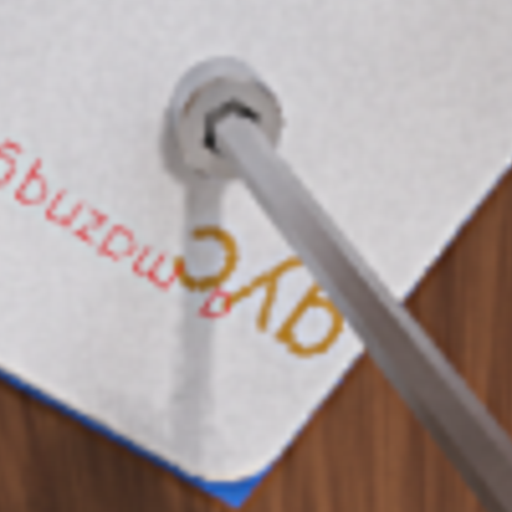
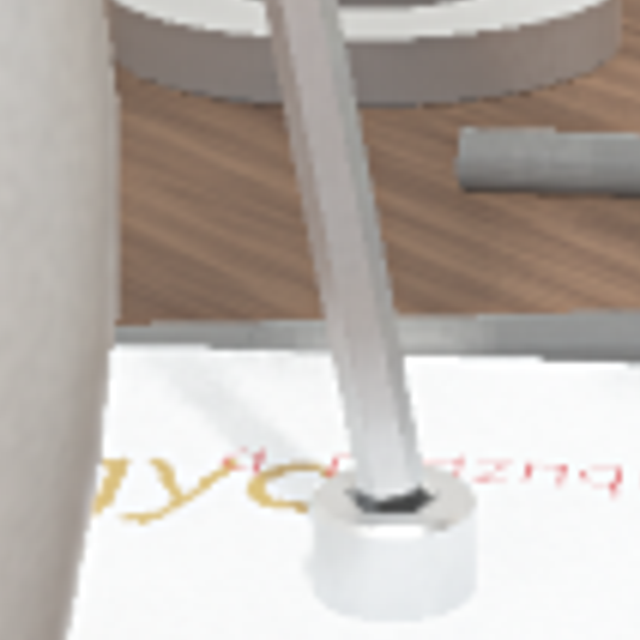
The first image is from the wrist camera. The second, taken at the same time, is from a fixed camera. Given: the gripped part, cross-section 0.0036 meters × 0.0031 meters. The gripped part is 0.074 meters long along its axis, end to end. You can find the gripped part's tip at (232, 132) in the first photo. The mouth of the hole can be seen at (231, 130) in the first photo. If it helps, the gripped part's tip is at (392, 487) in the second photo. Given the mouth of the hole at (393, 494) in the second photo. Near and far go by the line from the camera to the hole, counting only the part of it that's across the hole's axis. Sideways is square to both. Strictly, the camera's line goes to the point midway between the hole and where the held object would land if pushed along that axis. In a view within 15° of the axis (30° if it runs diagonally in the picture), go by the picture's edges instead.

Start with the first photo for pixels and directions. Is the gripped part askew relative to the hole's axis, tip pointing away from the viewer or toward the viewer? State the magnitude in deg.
8° toward

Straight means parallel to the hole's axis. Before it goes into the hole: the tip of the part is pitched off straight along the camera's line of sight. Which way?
Toward the lens

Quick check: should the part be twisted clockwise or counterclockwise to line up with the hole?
clockwise

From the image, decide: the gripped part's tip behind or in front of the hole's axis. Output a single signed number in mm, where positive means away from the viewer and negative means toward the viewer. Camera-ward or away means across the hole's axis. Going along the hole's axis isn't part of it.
0.0

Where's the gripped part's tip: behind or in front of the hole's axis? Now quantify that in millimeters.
0.0 mm

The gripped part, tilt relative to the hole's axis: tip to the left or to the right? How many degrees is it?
3° left

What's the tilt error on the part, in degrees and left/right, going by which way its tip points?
3° left

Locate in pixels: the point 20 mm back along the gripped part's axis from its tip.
(320, 244)

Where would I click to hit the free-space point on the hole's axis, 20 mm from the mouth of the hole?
(285, 221)

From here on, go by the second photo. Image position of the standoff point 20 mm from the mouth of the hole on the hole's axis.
(387, 133)

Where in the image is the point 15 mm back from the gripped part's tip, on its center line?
(341, 221)

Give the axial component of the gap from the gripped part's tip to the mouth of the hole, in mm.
0.4

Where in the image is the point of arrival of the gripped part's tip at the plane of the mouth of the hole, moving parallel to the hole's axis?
(392, 494)

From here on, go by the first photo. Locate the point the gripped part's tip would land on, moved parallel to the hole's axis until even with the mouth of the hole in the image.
(231, 130)
